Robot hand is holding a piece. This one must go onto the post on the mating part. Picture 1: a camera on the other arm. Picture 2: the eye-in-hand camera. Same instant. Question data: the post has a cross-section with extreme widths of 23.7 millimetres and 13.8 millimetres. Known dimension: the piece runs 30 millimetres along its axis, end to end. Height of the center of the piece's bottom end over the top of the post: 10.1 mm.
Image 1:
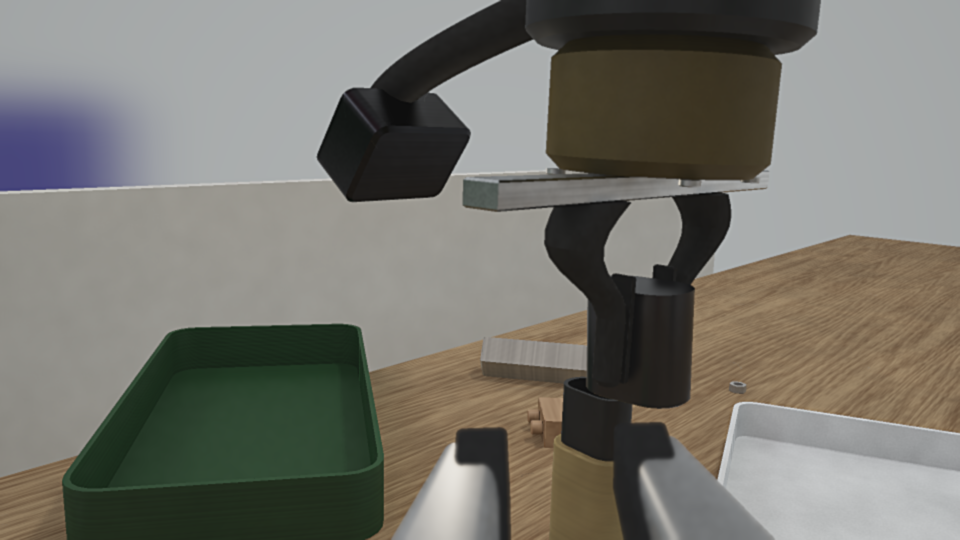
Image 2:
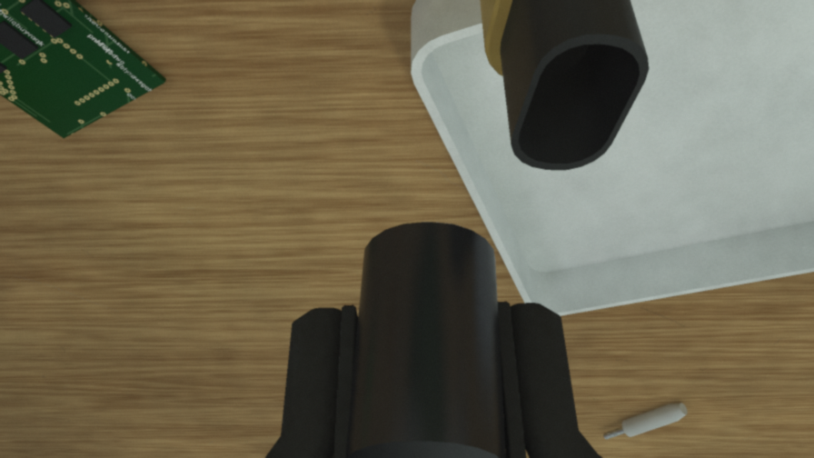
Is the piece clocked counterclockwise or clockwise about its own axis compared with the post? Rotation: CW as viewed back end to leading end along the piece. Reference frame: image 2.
counterclockwise

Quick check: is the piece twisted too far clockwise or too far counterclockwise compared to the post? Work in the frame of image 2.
counterclockwise

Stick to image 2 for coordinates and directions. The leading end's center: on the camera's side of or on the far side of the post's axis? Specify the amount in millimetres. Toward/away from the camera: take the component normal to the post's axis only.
22 mm to the far side

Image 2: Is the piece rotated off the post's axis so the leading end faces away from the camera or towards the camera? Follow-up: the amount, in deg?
1.9° away

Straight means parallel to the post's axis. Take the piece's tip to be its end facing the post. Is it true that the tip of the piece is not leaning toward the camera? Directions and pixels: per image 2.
Yes

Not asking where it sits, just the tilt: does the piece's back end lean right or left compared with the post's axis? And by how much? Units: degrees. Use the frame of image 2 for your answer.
1.6° left

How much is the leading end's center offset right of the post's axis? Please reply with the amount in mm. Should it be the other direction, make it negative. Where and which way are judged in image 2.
-22

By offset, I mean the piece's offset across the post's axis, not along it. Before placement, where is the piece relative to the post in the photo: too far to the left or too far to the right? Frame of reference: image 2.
It's too far to the left.

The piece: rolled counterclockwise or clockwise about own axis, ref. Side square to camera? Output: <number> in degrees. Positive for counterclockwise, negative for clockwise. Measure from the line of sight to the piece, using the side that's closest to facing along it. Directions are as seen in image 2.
1.1

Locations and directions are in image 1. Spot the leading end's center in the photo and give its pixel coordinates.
[637, 391]

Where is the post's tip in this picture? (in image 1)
[597, 388]

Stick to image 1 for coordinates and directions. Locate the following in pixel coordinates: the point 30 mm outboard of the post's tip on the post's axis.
[603, 295]

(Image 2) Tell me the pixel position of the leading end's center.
[429, 279]

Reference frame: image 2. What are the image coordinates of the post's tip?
[575, 109]

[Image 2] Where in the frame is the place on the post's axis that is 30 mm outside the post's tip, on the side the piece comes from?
[617, 317]

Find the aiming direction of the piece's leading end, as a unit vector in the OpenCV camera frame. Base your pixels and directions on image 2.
[0.04, -0.80, 0.61]

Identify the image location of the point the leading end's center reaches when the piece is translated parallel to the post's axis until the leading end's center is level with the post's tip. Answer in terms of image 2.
[428, 225]

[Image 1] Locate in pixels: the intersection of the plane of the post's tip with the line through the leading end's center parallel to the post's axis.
[634, 426]
